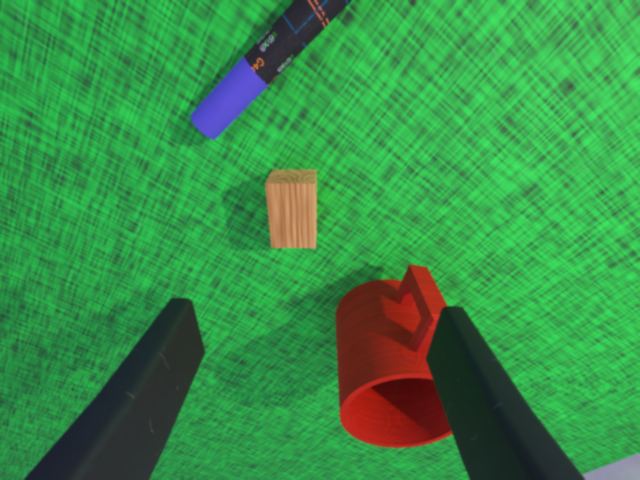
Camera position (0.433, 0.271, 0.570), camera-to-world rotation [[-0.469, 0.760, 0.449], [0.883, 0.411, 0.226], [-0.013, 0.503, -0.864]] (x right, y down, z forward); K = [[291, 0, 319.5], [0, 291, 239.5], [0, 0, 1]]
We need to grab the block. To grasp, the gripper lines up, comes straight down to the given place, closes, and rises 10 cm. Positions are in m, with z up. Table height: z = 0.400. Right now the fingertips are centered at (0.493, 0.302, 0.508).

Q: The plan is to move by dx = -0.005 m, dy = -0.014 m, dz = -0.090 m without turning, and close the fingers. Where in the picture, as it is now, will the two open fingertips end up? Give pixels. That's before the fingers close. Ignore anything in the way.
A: (238, 189) and (365, 193)

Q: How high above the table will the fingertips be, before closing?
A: 0.018 m

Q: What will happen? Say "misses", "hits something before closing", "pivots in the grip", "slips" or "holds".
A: holds

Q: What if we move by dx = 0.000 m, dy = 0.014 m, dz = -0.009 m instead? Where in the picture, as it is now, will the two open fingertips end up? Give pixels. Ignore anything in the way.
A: (248, 322) and (456, 328)

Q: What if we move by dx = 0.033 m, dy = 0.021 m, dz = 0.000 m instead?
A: (229, 404) and (419, 410)

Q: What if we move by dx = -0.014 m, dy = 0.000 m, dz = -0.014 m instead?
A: (227, 268) and (446, 274)

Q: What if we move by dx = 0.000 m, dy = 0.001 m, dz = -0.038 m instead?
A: (235, 258) and (404, 263)
